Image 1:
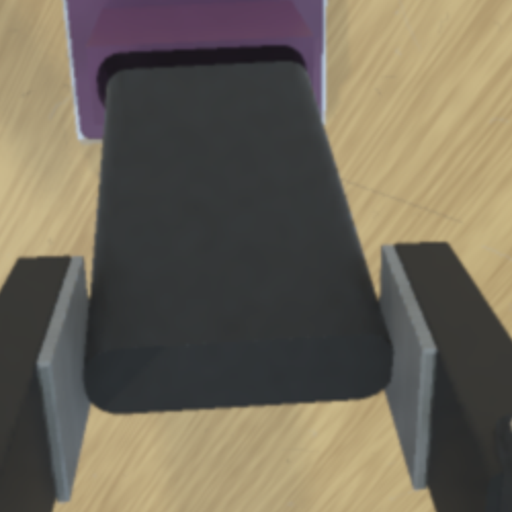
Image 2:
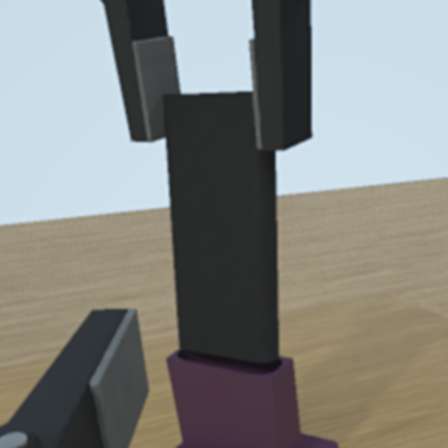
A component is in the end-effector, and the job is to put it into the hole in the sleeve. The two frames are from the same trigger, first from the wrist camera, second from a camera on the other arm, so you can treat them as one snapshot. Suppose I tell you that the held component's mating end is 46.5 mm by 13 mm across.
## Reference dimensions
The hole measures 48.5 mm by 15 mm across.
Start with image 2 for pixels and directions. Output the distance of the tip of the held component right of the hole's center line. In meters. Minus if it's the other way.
0.0002
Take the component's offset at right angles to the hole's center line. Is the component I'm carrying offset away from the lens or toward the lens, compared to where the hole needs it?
It's offset away from the lens.
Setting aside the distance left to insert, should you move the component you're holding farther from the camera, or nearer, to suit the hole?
Nearer
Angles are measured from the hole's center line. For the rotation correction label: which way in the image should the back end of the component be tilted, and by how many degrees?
Left, 6°
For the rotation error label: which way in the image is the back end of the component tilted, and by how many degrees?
Right, 6°
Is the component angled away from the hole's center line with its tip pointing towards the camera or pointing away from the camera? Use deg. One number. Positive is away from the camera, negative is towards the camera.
-9
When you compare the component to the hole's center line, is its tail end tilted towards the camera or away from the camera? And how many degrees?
9 degrees away
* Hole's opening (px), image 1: (202,81)
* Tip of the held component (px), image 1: (208,92)
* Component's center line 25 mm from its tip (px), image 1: (214,143)
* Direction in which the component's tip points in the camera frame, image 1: [-0.06, -0.61, 0.79]
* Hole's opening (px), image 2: (228,358)
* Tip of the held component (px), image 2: (227,351)
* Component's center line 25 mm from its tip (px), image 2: (225,292)
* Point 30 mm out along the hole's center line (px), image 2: (218,291)
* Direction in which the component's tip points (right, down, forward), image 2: [0.01, 0.95, 0.32]
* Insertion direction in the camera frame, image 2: [0.09, 0.88, 0.47]
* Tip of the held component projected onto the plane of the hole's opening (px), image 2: (228,355)
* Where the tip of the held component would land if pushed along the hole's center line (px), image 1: (208,90)
